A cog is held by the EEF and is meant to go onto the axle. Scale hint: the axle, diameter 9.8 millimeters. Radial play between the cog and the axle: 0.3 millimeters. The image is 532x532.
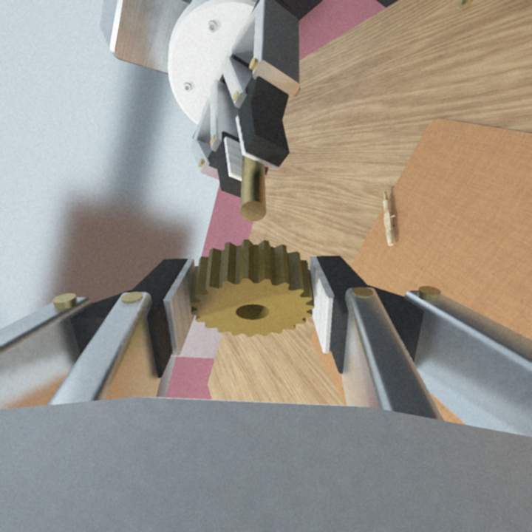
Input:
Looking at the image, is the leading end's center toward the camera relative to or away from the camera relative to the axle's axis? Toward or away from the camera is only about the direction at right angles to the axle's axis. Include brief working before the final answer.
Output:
Leading end at [252, 276], axle at [253, 211]
Gap along the axis ≈ 26.0 mm
Pushed straight on, it lands at [253, 224]
Its miss has a component of 12.4 px away from the camera
Scale that way ≈ 2.02 px/mm
Offset = 12.4 / 2.02 = 6.1 mm
Final answer: away
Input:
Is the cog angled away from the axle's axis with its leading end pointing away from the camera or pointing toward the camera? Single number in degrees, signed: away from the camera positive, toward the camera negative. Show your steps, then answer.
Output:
Leading end at [252, 276]
10 mm back along its center line: [252, 303]
If it were straight, that would be at [252, 301]
The difference has a component of 1.5 px away from the camera
At about 1.79 px/mm, that's 1.5 / 1.79 = 0.8 mm
Its back end leans asin(0.8 / 10) = 5° that way, so its leading end points toward the camera
Final answer: -5
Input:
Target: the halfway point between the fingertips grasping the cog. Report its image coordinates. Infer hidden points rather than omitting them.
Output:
[253, 280]
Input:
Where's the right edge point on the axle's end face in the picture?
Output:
[266, 211]
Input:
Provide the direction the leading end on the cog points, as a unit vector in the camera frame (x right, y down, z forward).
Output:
[-0.02, -0.81, 0.58]
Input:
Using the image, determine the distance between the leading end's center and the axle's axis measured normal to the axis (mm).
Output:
6.1 mm
